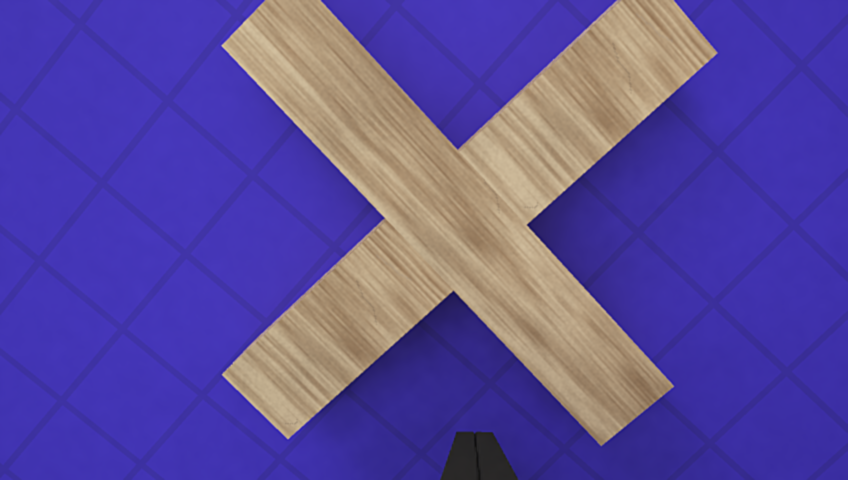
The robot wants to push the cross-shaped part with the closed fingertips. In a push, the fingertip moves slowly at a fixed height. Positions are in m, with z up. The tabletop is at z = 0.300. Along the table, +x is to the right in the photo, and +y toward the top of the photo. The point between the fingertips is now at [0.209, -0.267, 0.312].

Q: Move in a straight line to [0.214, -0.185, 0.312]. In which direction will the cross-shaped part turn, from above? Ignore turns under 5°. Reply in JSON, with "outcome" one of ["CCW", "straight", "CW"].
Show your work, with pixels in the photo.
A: The push goes from [473, 442] to [501, 97].
In the photo, it goes mostly up.
The center of mass is at [454, 216].
The push's line passes right of the center of mass.
Pushing up, right of the center of mass, turns it counterclockwise.
Answer: {"outcome": "CCW"}

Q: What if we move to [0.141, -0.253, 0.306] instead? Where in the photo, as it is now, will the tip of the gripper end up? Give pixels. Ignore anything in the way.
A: [202, 375]
